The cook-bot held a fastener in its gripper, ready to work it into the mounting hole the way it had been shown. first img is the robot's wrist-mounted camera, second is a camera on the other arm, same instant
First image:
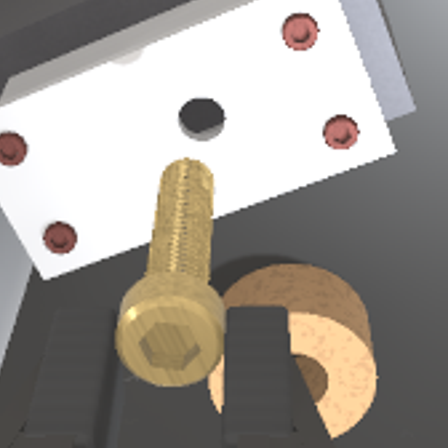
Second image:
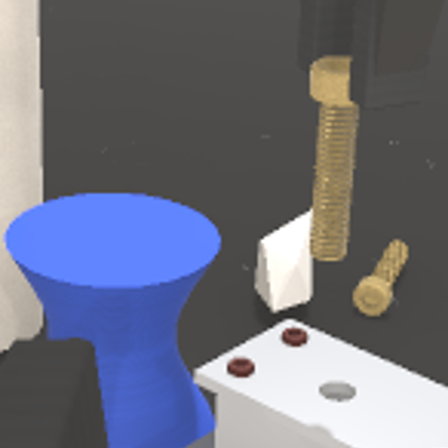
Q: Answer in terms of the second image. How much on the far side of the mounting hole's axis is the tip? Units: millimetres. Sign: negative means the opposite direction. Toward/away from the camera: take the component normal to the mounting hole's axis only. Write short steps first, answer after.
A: The second image: tip at (327, 252), mounting hole at (337, 391)
The first image: tip at (187, 181), mounting hole at (201, 119)
Let g be the gap along the axis, d the offset away from the second image's camera, and s the offset to the right in the second image
s ≈ -3.5 mm
In the second image it looks 21.3 mm out along the axis: 0.85 g + 0.52 d = 21.3
In the first image it looks -0.9 mm across the axis (right is positive): 0.89 d - 0.45 s = -0.9
Solving: g = 26.8 mm, d = -2.8 mm
Answer: -2.8
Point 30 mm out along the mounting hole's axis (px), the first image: (191, 233)
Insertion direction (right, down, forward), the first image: [0.06, -0.53, 0.85]
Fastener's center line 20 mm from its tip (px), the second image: (337, 133)
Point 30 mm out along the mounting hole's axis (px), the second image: (352, 227)
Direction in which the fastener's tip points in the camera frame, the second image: [-0.07, 0.88, 0.47]
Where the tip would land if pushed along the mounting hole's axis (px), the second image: (315, 398)
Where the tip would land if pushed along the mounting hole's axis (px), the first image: (197, 86)
